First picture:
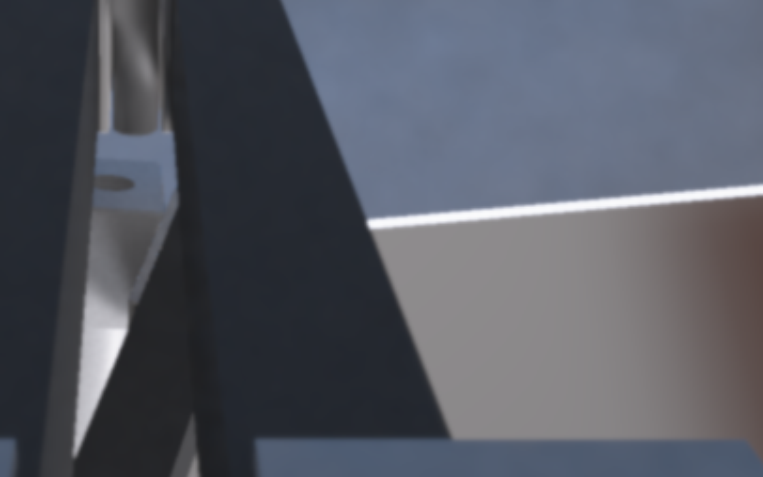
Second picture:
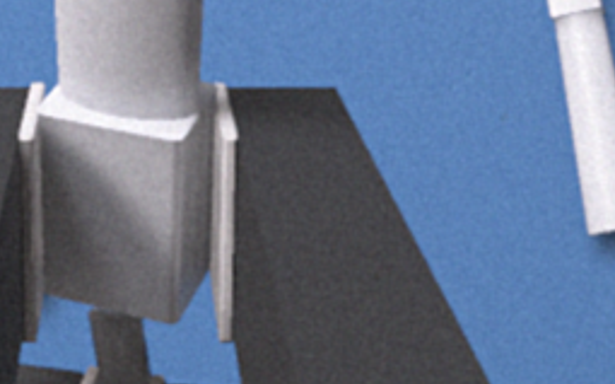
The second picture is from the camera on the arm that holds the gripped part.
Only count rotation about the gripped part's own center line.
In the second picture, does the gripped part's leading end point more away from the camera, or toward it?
Away
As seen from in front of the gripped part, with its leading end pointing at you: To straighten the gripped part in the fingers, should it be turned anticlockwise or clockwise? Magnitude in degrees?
Clockwise, 21 degrees
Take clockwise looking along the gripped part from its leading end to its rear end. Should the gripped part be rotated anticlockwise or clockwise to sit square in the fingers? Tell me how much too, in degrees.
Clockwise, 21 degrees
